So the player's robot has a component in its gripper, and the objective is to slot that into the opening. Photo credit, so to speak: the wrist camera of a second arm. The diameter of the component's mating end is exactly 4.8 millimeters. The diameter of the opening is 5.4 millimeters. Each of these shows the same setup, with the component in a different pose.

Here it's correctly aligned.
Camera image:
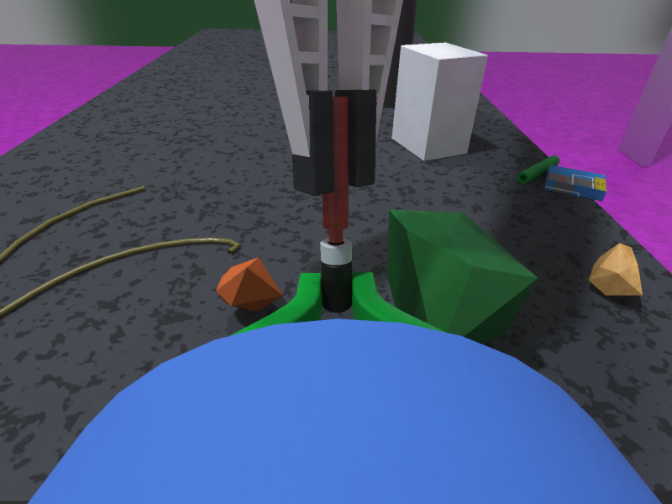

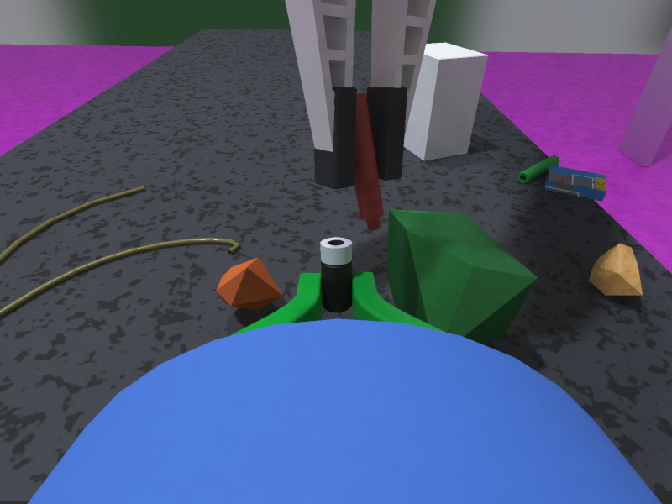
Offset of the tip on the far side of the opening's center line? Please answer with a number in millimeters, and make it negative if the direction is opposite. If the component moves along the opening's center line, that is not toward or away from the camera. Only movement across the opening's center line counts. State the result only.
11

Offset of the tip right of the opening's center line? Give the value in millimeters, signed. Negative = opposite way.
13

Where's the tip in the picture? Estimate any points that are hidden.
(374, 227)

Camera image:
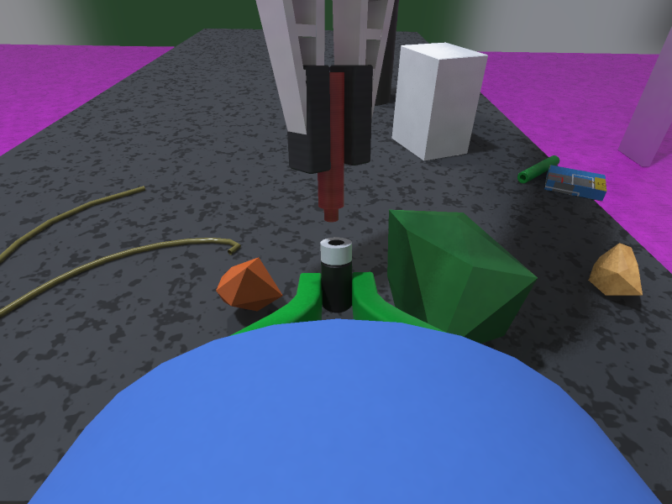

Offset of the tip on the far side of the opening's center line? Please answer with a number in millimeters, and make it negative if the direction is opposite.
2

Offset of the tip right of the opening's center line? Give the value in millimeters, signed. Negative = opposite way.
-1

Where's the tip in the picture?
(331, 219)

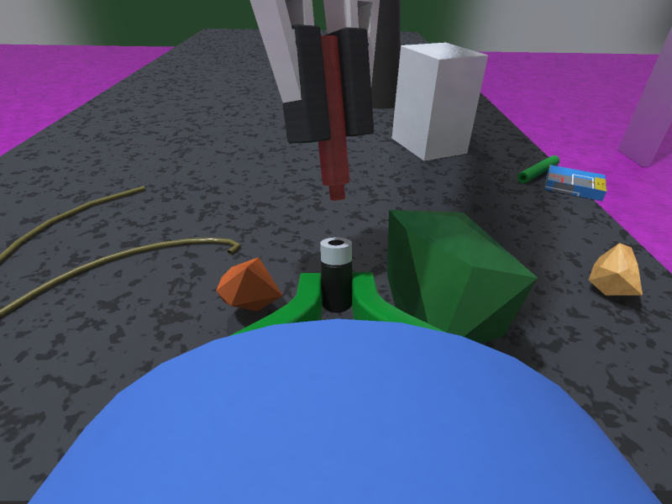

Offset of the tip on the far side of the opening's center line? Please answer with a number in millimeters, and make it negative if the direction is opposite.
-5

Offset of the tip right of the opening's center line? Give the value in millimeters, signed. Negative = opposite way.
1

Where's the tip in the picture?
(337, 199)

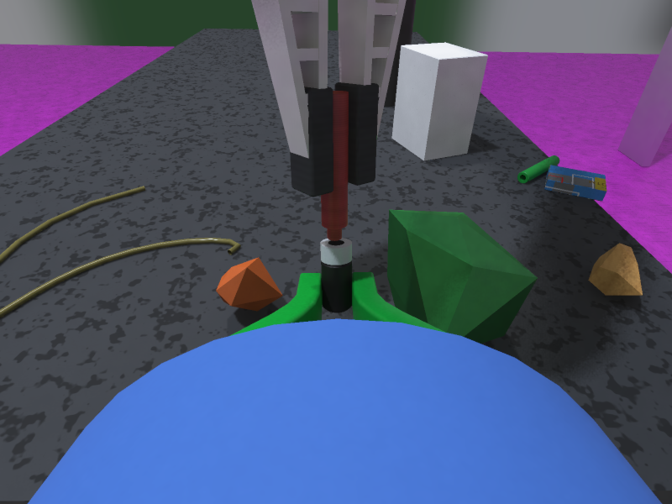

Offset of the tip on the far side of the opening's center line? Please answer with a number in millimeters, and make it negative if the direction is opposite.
-2

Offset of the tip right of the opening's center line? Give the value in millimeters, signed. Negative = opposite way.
0

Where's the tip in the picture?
(334, 237)

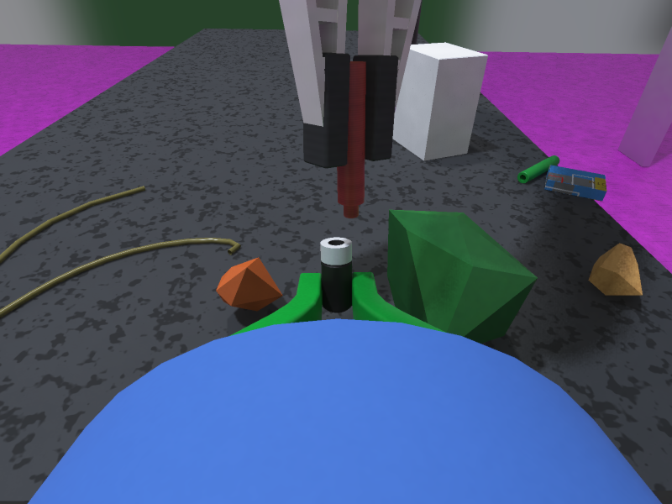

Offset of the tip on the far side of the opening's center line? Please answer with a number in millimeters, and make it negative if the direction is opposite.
-2

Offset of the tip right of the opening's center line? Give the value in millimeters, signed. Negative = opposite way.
5

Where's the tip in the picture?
(351, 215)

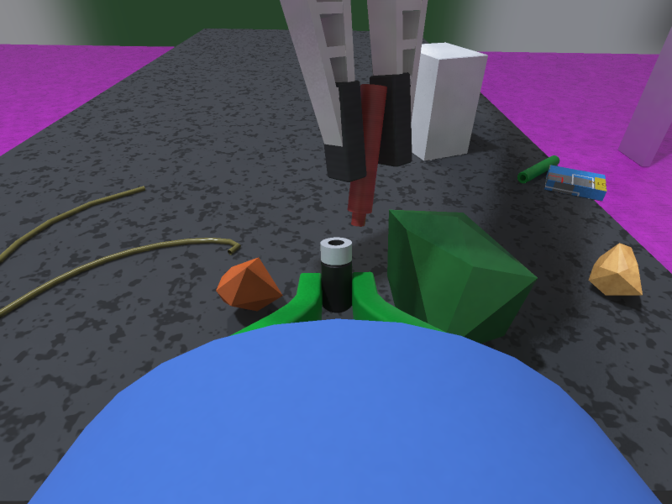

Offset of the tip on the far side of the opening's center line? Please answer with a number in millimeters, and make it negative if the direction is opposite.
7

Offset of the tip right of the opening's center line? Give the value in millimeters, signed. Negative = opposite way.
7

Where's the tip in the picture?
(358, 224)

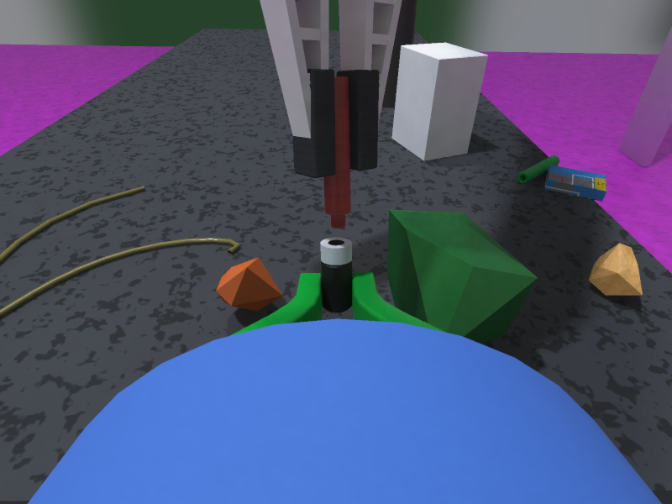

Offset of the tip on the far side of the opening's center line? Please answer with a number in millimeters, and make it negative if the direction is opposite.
-1

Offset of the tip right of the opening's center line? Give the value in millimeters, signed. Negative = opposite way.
1

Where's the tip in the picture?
(338, 226)
